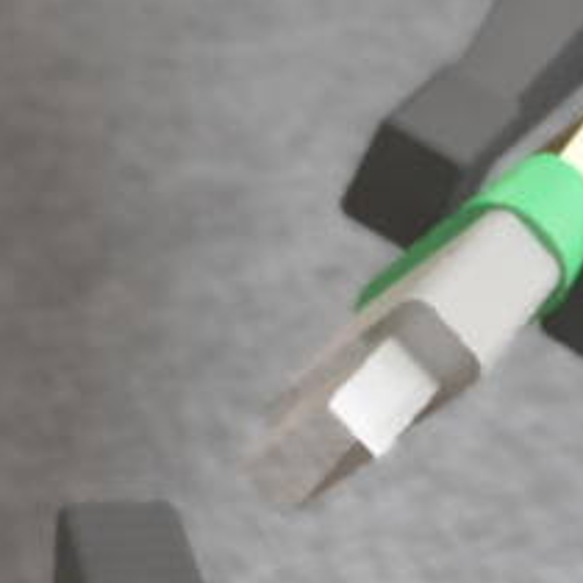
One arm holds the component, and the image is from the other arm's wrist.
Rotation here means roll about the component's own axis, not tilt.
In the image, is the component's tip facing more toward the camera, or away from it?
toward

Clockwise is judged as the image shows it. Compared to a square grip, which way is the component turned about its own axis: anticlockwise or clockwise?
clockwise

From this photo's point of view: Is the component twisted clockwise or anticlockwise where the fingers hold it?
clockwise

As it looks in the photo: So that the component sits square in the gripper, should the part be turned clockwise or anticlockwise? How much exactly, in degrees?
anticlockwise, 20°
